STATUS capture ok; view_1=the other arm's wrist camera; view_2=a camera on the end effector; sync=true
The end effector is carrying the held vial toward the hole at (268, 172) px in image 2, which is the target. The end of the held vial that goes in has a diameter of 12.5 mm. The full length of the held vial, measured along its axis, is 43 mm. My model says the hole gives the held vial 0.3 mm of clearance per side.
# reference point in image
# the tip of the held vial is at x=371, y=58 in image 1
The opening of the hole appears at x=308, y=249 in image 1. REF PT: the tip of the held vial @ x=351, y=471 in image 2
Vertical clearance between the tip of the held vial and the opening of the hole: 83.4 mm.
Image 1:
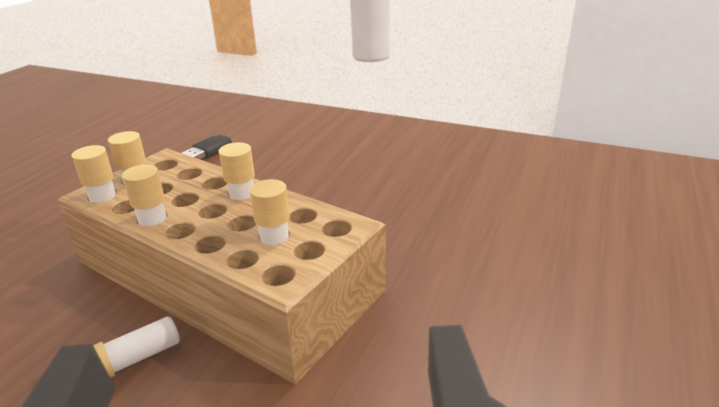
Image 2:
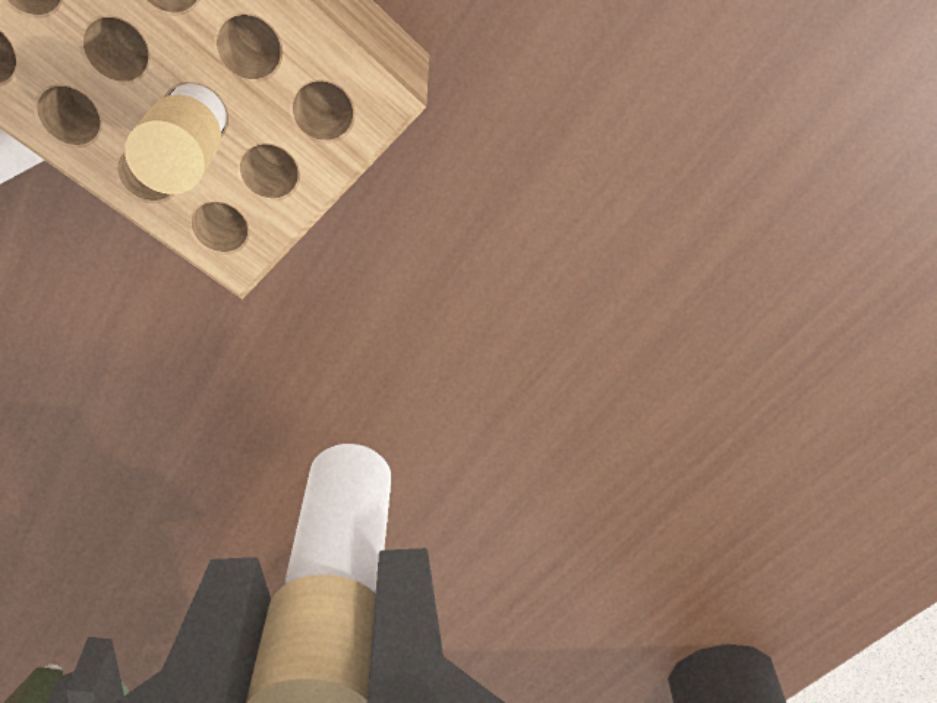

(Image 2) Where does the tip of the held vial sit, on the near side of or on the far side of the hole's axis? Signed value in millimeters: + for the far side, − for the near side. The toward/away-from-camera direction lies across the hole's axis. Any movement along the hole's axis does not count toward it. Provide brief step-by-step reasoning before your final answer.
Image 2: tip at x=351, y=471, hole at x=268, y=172
Image 1: tip at x=371, y=58, hole at x=308, y=249
Let g be the gap along the axis, d the offset away from image 2's camera, and s the offset to the right in image 2
s ≈ 28.6 mm
In image 2 it looks 36.8 mm out along the axis: 0.45 g + 0.88 d - 0.14 s = 36.8
In image 1 it looks 60.4 mm out along the axis: 0.81 g - 0.56 d - 0.17 s = 60.4
Solving: g = 83.2 mm, d = 3.8 mm
=> +3.8
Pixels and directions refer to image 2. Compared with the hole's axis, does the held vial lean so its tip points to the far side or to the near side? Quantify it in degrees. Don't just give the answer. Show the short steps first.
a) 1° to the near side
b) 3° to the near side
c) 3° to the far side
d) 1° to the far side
If it were straight, the held vial would be seen about 44° from end-on
It's seen about 41° from end-on
Its back end leans 44 - 41 = 3° to the near side, so its tip points to the far side
=> c
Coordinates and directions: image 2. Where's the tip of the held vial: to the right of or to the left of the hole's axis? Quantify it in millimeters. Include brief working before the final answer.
Tip at x=351, y=471, hole at x=268, y=172
Gap along the axis ≈ 83.4 mm
Pushed straight in, it lands at x=384, y=224
Its miss has a component of 125.7 px right
Scale that way ≈ 4.4 px/mm
Offset = 125.7 / 4.4 = 28.6 mm
=> 28.6 mm right
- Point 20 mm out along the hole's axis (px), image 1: x=305, y=209
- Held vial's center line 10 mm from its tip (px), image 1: x=370, y=26
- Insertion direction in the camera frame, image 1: [0.03, 0.85, 0.52]
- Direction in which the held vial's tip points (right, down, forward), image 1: [0.04, 0.88, 0.47]
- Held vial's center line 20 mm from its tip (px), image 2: x=335, y=568
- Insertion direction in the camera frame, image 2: [-0.02, -0.59, 0.81]
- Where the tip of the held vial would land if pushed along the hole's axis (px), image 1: x=374, y=260
